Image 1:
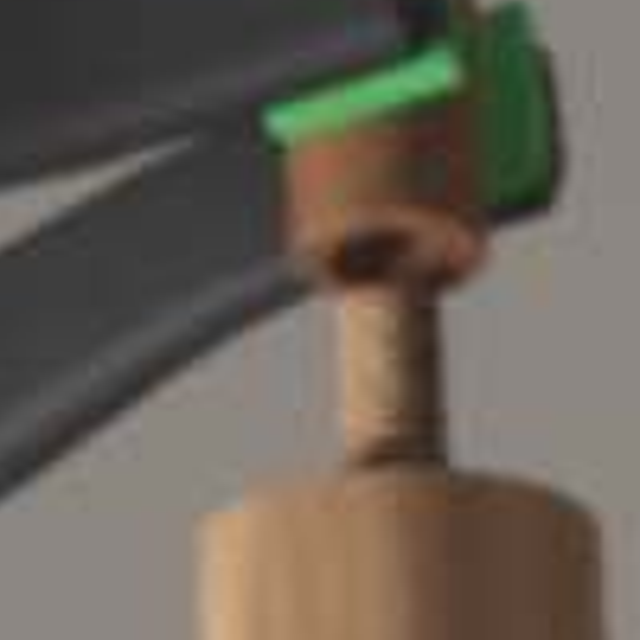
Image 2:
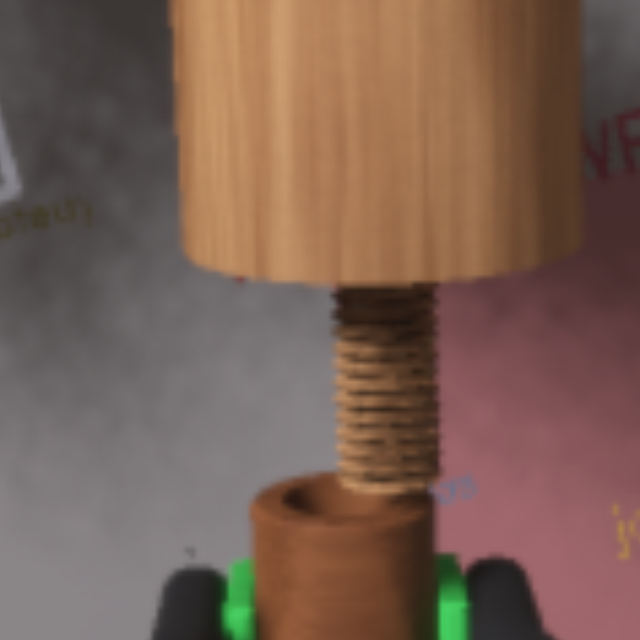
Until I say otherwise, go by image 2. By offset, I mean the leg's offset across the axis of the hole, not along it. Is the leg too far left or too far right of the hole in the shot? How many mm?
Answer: Right, 3.6 mm
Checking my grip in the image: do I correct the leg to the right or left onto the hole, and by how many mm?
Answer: Left, 3.6 mm
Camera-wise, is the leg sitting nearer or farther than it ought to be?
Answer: nearer
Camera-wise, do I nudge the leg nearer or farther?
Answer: farther
